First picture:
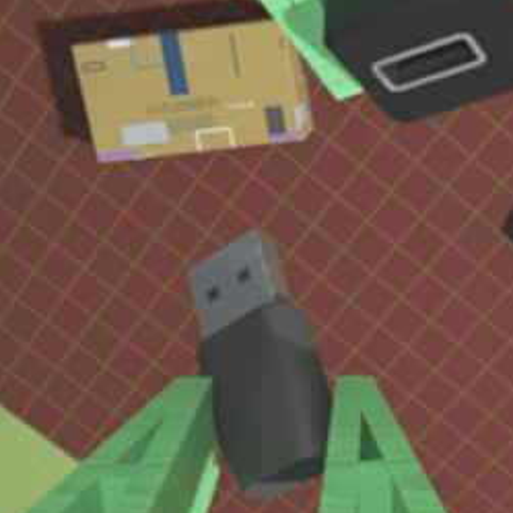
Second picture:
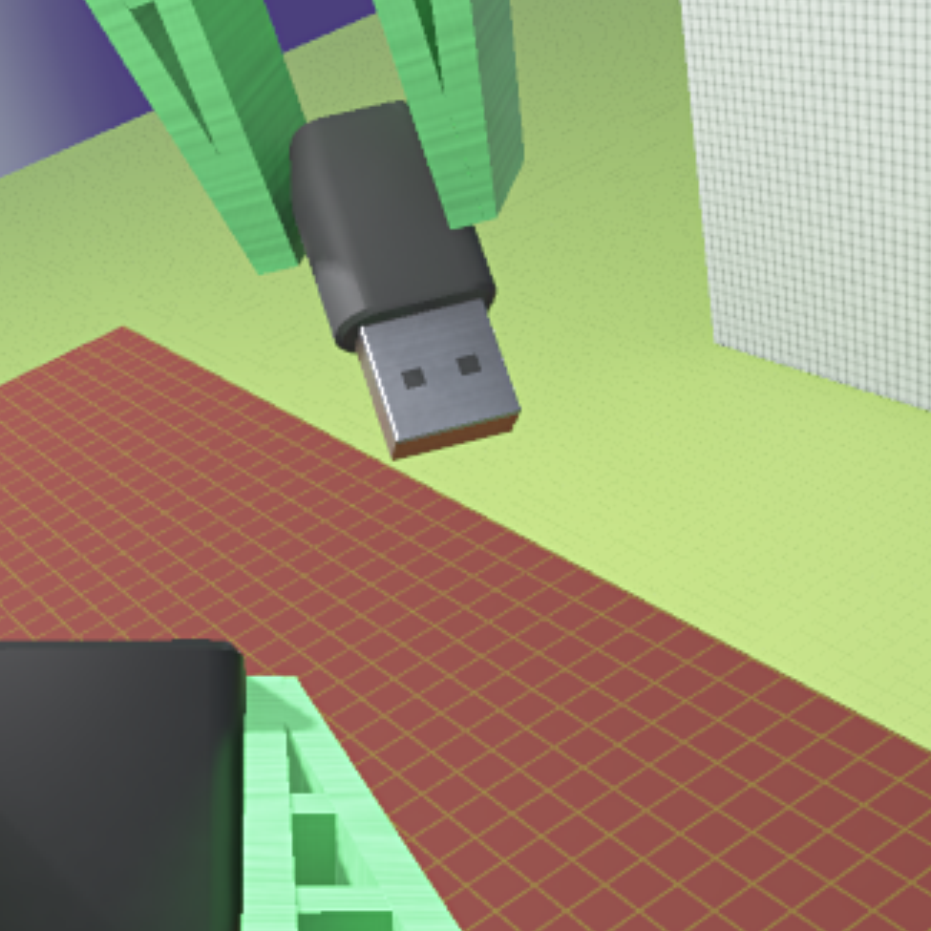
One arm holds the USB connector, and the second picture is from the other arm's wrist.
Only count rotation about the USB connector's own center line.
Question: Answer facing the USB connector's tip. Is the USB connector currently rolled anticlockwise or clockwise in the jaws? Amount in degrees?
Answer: 32 degrees clockwise
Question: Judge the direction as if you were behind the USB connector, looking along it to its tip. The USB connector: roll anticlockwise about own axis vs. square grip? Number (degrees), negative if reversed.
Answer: 32
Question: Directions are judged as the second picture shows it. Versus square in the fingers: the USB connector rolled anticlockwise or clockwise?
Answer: Clockwise
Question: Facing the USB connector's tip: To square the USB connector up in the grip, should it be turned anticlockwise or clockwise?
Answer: Anticlockwise
